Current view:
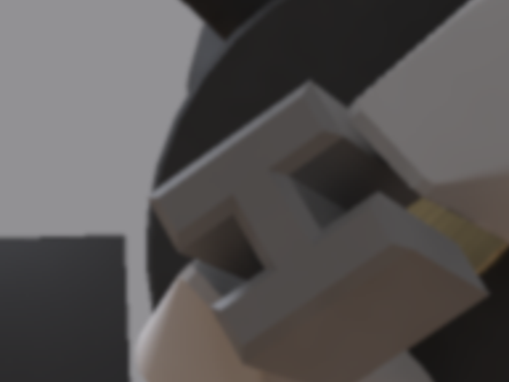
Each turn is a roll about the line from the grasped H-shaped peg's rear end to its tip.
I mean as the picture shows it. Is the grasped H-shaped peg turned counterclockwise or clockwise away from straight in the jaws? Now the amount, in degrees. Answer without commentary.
10 degrees clockwise
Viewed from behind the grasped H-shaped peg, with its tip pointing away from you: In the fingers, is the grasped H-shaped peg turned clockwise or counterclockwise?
counterclockwise
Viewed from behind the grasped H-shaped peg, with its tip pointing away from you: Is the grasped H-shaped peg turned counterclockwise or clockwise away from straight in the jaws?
counterclockwise
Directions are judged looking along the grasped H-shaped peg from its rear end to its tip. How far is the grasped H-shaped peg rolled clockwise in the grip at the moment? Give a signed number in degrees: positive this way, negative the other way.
-10
